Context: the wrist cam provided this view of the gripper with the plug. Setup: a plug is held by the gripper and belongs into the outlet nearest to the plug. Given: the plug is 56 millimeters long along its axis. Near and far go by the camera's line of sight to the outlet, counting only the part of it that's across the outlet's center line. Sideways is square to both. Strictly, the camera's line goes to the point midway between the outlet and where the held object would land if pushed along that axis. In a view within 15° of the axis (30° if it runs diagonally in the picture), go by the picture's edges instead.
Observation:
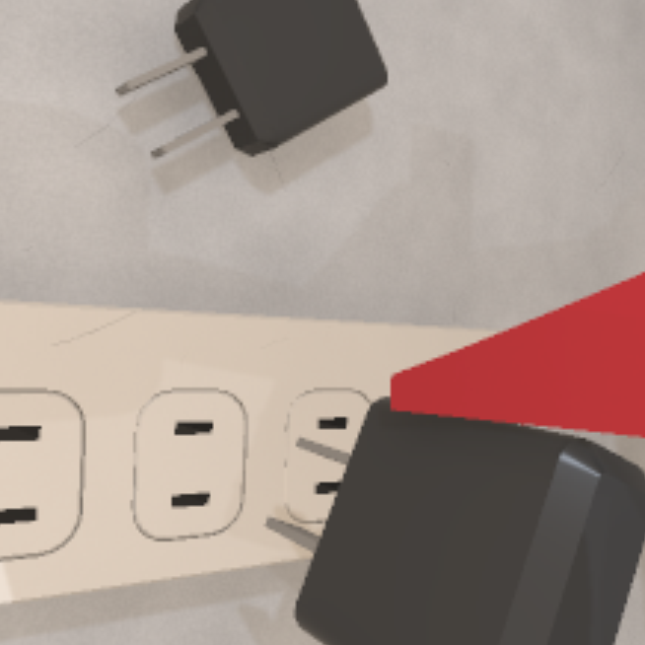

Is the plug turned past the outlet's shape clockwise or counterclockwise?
clockwise
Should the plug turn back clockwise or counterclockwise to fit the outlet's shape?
counterclockwise
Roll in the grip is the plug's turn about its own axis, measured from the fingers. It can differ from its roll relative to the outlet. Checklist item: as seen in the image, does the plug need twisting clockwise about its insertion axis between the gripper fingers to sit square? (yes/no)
No
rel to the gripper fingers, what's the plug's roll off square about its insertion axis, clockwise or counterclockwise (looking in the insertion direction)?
clockwise
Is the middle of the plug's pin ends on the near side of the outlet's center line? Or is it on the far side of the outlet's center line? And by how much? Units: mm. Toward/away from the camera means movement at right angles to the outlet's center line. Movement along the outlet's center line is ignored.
far side, 5 mm
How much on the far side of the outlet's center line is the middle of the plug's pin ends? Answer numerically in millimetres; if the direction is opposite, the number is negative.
5
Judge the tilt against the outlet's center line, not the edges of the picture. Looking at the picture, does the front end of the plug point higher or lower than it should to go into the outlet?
higher
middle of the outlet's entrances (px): (192, 464)
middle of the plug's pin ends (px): (297, 486)
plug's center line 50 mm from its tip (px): (544, 593)
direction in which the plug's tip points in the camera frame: [-0.57, -0.06, 0.82]
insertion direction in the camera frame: [-0.59, -0.02, 0.81]
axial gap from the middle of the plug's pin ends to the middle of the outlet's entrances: 26 mm
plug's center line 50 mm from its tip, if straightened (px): (550, 569)
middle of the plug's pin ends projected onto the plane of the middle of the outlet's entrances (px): (222, 461)
